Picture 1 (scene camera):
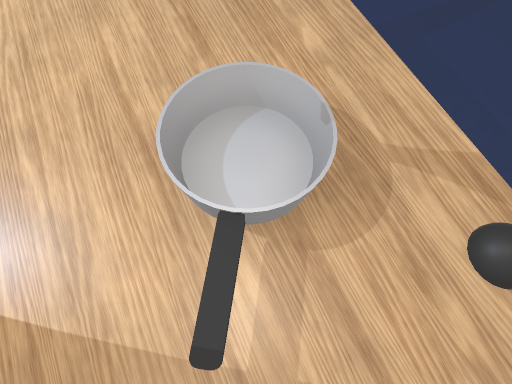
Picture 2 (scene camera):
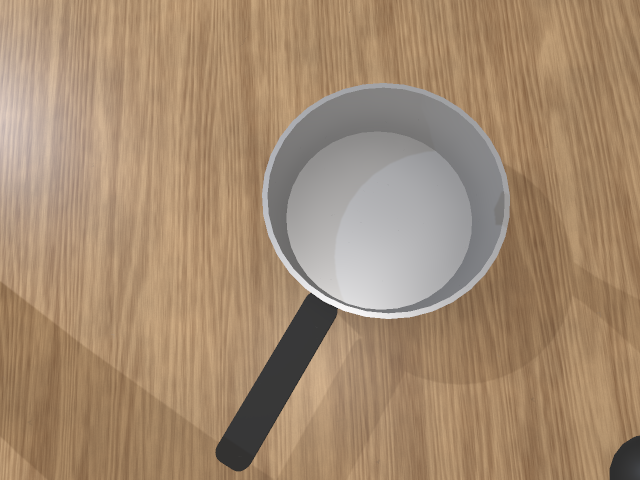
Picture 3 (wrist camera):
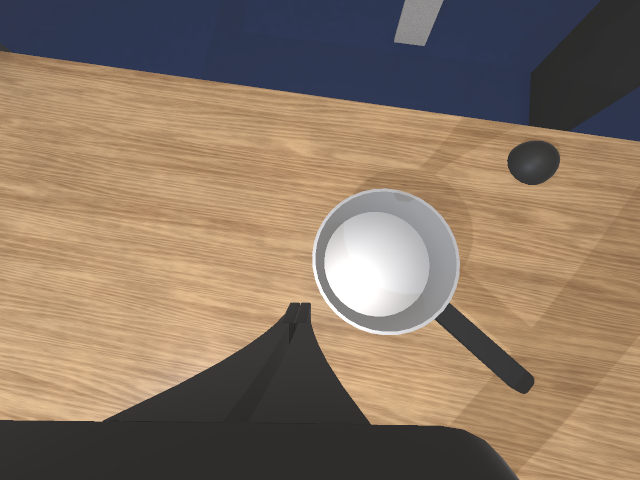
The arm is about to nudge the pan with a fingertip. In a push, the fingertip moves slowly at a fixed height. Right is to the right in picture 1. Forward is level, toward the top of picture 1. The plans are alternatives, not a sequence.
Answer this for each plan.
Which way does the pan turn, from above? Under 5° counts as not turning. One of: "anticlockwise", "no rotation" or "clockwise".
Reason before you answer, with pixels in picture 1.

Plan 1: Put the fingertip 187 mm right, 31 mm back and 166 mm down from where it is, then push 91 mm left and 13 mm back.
Center of mass: [246, 155]
Path: [348, 148] to [259, 158]
Looking along the push, its line passes 2 mm right of the center of mass.
That leaves almost no lever to turn it.
Answer: no rotation

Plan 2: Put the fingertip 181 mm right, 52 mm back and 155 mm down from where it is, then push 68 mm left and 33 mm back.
Center of mass: [246, 155]
Path: [348, 160] to [278, 190]
Looking along the push, its line passes 47 mm left of the center of mass.
Pushing on the left turns it clockwise.
Answer: clockwise

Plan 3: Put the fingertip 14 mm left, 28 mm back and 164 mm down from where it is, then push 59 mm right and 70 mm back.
Center of mass: [246, 155]
Path: [151, 143] to [205, 207]
Looking along the push, its line passes 61 mm right of the center of mass.
Pushing on the right turns it counterclockwise.
Answer: anticlockwise
